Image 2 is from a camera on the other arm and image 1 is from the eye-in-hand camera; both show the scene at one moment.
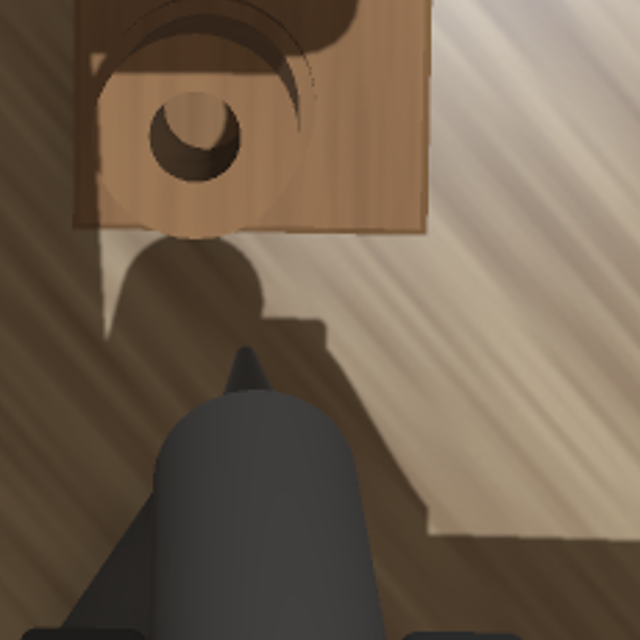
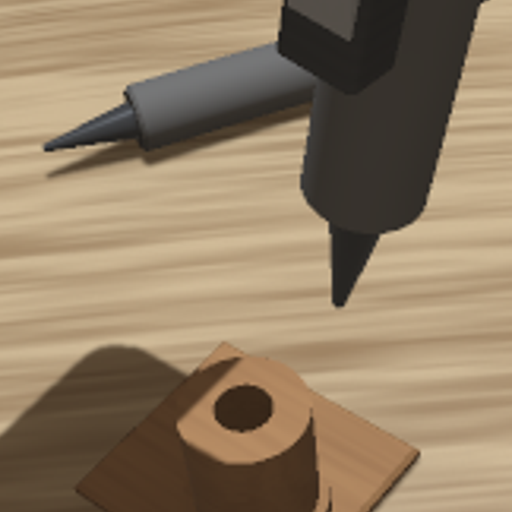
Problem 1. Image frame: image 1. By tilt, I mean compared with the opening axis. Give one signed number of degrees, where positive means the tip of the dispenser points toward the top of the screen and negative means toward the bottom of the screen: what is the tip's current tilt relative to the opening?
10
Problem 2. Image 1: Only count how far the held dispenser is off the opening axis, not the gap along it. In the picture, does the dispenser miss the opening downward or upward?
It misses downward in the picture.
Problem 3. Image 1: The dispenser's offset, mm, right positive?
6.5 mm
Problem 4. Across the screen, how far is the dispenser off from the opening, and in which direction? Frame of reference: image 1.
6.5 mm to the right
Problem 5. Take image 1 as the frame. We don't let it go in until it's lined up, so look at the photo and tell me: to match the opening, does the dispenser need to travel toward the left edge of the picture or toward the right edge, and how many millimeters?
Toward the left edge, 6.5 mm
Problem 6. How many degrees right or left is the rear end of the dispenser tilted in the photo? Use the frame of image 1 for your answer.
4° right.
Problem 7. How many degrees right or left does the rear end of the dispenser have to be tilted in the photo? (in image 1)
4° left.
